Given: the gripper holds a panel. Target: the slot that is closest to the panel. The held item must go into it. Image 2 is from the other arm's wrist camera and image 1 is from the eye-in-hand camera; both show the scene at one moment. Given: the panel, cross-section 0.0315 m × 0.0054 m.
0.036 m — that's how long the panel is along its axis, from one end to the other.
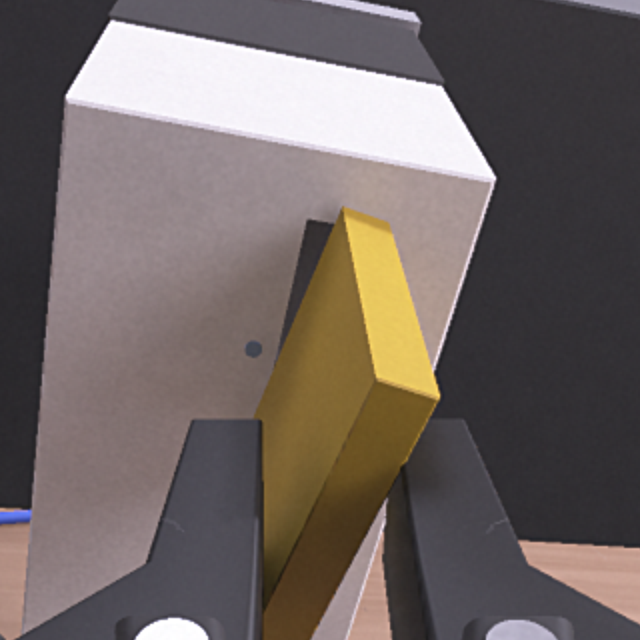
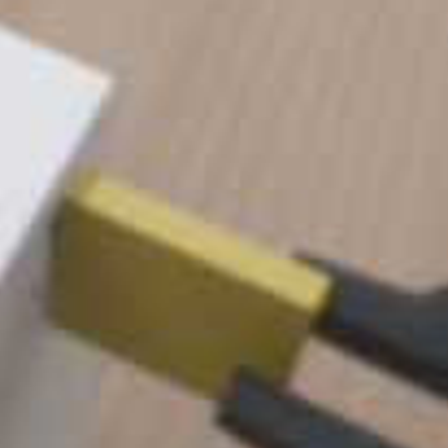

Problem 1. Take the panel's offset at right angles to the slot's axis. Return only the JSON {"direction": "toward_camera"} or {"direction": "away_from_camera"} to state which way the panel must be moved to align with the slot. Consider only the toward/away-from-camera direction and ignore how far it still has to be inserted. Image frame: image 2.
{"direction": "away_from_camera"}

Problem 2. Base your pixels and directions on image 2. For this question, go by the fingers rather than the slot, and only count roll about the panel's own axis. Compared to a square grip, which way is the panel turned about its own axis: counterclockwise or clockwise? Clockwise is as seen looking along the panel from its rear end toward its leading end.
Clockwise

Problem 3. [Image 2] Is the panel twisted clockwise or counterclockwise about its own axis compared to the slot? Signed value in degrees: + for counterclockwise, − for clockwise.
-9

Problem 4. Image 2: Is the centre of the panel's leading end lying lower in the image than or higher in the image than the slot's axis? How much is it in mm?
Higher, 1.1 mm
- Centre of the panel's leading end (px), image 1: (312, 336)
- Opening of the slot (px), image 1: (307, 357)
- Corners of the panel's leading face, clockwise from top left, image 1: (342, 205), (388, 221), (286, 449), (244, 436)
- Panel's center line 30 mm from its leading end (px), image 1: (327, 494)
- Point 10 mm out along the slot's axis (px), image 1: (311, 402)
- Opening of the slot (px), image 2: (59, 256)
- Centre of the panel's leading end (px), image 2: (60, 247)
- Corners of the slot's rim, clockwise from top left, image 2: (73, 178), (69, 286), (46, 325), (48, 221)
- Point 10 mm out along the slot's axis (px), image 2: (123, 286)
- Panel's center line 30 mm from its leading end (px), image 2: (257, 339)
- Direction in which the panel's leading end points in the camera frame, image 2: [-0.89, -0.38, 0.25]
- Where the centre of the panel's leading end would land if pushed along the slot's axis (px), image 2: (59, 247)
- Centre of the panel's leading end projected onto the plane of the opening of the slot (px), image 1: (312, 335)
